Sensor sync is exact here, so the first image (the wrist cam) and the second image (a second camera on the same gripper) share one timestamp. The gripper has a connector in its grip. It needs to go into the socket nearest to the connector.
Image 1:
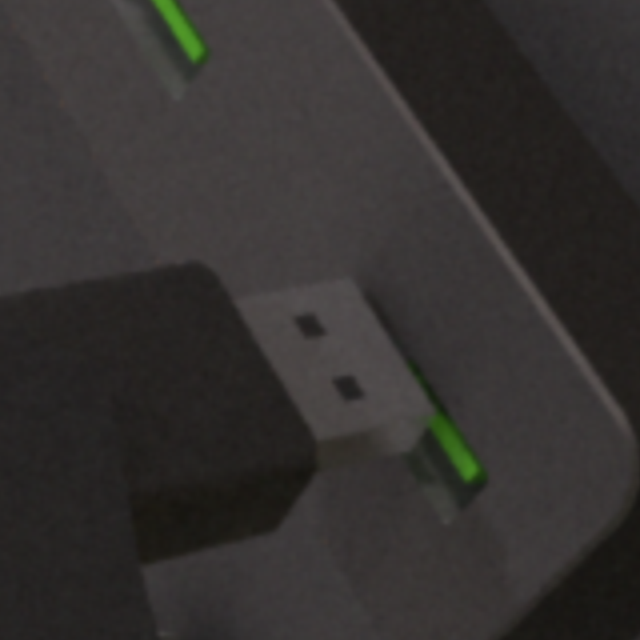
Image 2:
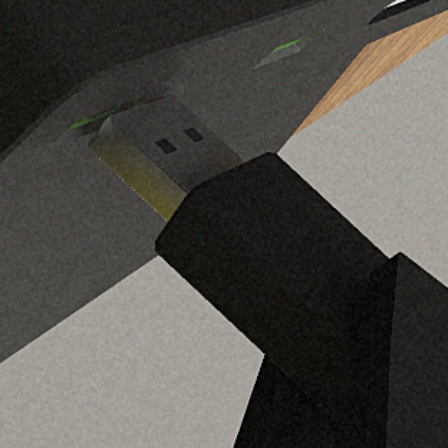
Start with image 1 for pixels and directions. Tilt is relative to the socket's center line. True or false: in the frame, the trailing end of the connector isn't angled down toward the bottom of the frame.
False
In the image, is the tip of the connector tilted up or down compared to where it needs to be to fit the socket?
up
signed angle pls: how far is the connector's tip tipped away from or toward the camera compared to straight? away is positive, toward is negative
-10°
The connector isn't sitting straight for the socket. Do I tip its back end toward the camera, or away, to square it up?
Toward
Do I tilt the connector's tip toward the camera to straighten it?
No.
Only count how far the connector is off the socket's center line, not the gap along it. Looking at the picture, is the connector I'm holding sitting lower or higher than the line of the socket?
higher
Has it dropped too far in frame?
No
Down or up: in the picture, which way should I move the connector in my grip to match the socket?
down
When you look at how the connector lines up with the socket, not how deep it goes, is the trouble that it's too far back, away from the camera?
Yes
